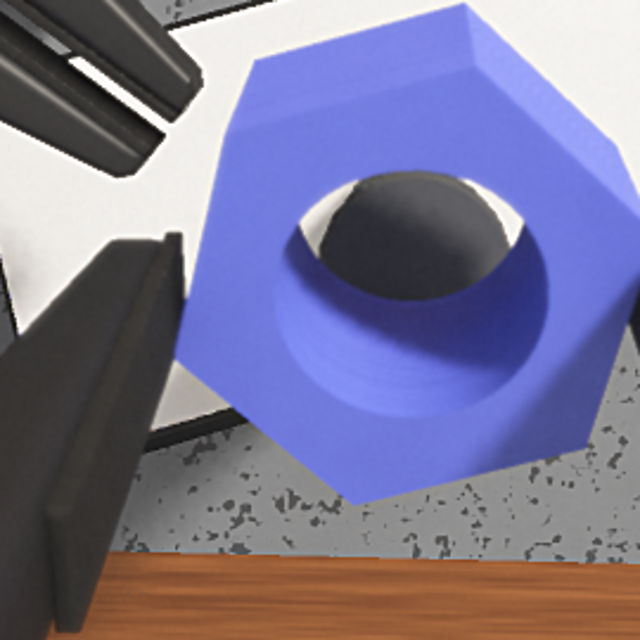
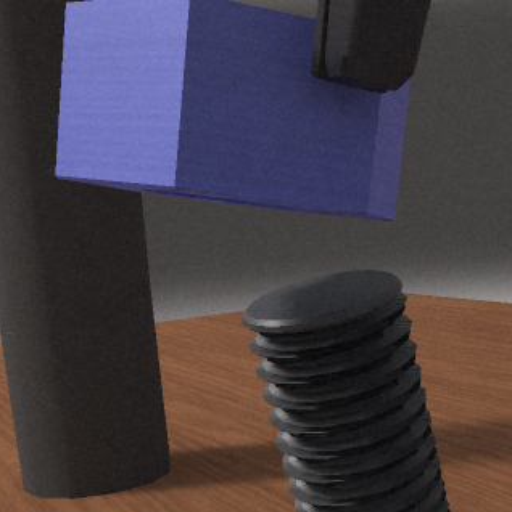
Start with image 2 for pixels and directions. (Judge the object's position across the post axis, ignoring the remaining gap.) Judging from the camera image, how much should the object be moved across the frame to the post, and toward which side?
8.0 mm toward the right

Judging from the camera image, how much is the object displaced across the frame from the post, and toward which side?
8.0 mm toward the left

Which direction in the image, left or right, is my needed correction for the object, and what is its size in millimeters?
Right, 8.0 mm

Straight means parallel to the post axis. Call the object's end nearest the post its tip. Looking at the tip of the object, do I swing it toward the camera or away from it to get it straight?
Away

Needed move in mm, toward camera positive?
-5.0 mm

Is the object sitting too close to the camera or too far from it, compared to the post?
Too close

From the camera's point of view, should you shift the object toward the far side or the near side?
The far side

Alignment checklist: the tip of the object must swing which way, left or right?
right

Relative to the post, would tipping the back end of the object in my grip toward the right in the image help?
No
